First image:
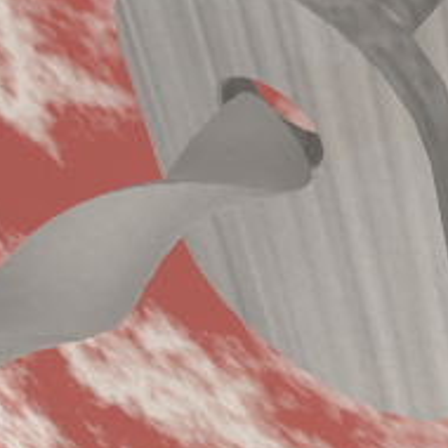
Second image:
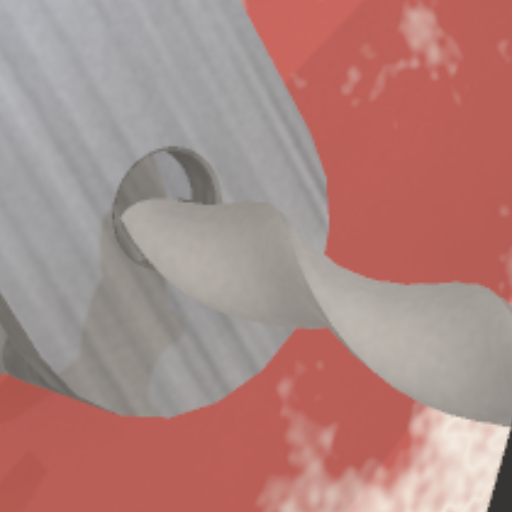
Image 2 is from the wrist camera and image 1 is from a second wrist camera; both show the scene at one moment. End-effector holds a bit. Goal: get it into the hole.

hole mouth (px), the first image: (267, 123)
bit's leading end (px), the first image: (275, 137)
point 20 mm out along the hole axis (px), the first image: (105, 304)
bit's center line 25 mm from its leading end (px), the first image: (41, 300)
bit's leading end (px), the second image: (162, 222)
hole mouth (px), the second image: (168, 208)
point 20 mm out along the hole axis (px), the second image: (323, 234)
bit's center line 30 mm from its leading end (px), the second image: (460, 347)
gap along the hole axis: 1.0 mm
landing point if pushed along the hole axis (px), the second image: (155, 221)
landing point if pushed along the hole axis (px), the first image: (283, 128)
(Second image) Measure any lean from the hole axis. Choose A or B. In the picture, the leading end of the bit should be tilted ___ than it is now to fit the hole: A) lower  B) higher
A
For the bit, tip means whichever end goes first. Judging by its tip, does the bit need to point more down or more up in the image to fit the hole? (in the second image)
down
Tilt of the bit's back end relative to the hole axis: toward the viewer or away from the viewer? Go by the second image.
away
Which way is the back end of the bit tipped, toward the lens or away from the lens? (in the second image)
Away from the lens
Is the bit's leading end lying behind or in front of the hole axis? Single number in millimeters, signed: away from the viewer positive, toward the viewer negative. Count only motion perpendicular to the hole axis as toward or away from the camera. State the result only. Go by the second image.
-0.8
